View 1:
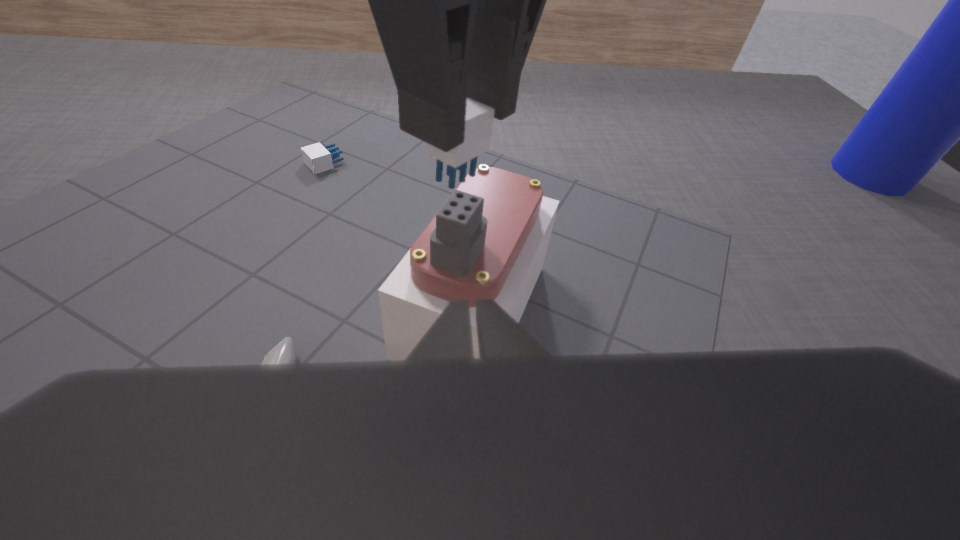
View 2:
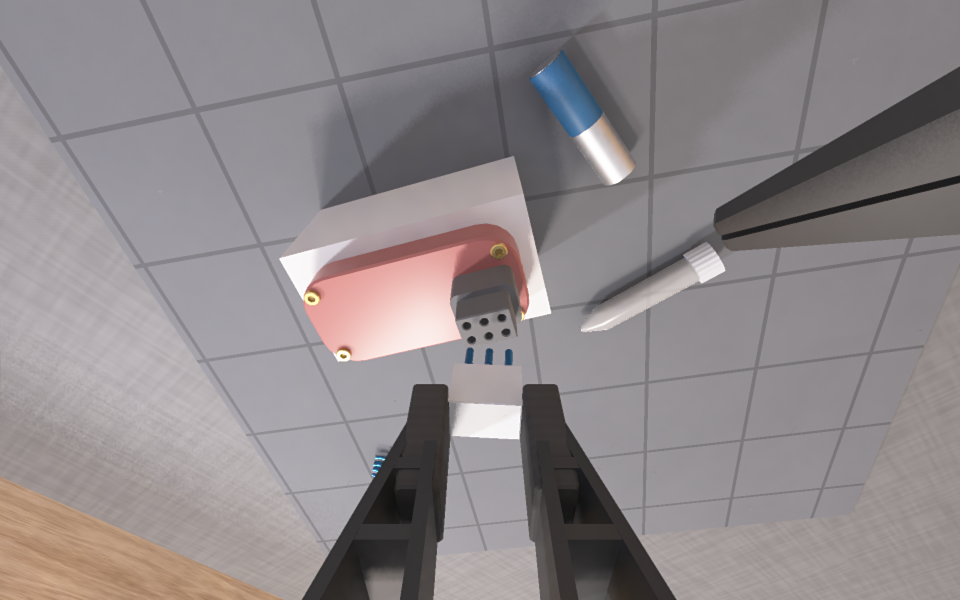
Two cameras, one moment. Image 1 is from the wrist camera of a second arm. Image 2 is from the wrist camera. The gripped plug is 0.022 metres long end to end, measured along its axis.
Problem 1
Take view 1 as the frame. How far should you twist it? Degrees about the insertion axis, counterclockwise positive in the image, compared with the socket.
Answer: +16
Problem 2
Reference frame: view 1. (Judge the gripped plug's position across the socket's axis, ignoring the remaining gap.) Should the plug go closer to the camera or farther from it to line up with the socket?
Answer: Closer
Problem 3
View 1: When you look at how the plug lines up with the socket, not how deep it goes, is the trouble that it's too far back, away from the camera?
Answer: Yes
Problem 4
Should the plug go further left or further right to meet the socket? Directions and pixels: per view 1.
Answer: right
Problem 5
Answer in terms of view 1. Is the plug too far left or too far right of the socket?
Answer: left
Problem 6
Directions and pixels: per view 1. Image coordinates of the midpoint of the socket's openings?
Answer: (460, 206)
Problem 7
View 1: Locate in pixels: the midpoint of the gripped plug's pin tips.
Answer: (455, 177)
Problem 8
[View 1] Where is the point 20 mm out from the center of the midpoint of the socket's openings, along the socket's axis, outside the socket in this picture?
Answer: (464, 151)
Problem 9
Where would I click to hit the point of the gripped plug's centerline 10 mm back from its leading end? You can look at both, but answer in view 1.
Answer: (458, 148)
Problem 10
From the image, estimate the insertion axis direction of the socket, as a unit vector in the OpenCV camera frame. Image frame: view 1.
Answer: [-0.08, 0.69, 0.72]
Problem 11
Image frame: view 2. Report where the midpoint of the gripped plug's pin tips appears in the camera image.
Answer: (489, 358)
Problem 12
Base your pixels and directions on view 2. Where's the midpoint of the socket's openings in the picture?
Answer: (486, 329)
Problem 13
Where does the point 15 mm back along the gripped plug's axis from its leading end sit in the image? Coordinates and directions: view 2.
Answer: (486, 399)
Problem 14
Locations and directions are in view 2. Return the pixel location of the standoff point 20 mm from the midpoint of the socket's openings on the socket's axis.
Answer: (487, 377)
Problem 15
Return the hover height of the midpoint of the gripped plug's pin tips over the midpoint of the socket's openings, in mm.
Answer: 10 mm
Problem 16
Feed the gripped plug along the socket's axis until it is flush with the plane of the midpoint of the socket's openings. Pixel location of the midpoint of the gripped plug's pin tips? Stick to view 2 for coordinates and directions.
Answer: (488, 335)
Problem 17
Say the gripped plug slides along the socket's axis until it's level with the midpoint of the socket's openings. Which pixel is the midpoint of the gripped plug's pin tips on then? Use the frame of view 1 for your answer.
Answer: (454, 203)
